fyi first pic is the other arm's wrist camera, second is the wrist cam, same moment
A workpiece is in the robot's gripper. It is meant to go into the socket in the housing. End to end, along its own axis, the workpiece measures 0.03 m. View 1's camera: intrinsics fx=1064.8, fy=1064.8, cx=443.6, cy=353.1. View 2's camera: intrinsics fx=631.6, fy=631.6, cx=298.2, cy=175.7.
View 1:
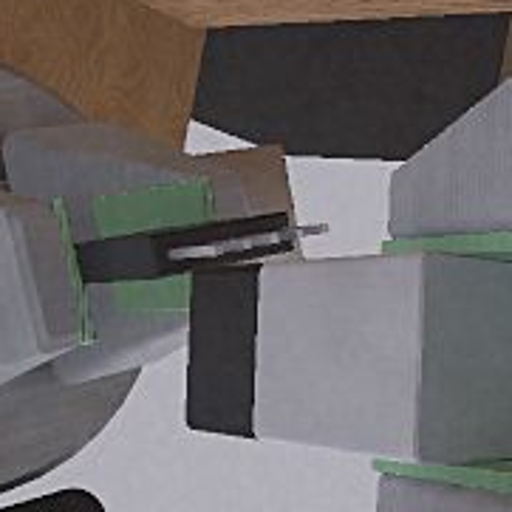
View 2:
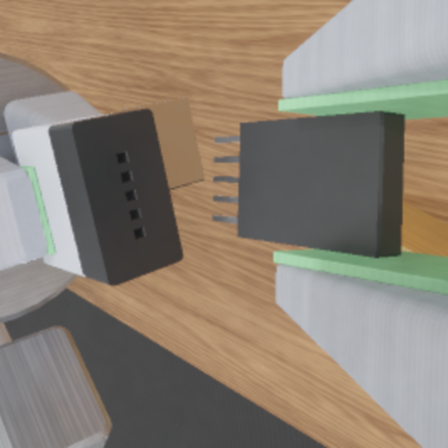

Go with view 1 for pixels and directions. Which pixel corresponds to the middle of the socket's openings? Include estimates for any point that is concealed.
(317, 353)
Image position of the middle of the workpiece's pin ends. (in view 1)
(274, 238)
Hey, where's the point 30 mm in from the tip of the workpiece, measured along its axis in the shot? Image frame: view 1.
(109, 255)
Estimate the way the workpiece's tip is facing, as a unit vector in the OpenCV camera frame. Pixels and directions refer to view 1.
[0.67, 0.02, -0.74]
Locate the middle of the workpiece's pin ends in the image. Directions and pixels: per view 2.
(215, 179)
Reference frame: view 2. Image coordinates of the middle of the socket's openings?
(131, 196)
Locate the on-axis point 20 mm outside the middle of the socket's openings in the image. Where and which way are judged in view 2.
(215, 203)
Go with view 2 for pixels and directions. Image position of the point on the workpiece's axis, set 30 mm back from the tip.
(390, 184)
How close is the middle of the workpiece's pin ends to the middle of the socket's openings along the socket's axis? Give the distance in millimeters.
6.7 mm
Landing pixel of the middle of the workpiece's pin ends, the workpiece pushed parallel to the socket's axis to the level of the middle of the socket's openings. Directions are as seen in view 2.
(189, 178)
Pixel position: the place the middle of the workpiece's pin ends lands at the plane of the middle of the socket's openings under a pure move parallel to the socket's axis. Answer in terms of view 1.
(323, 233)
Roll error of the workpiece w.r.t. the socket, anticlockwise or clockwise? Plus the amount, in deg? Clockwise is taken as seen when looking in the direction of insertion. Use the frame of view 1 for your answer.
clockwise, 15.4°
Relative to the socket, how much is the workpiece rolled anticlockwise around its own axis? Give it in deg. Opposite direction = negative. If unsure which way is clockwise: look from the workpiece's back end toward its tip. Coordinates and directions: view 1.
-15.4
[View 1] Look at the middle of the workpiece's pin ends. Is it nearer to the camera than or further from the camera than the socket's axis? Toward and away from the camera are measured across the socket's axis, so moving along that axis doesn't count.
further
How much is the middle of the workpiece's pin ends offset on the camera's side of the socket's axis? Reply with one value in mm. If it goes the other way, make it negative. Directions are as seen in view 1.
-1.0
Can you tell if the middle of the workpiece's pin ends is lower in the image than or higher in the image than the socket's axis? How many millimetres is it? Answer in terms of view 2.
higher, 2.8 mm
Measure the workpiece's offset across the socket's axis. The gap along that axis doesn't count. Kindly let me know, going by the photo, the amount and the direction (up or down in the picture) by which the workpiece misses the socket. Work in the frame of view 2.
Up, 2.8 mm
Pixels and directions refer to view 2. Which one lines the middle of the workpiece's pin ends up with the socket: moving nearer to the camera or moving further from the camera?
nearer
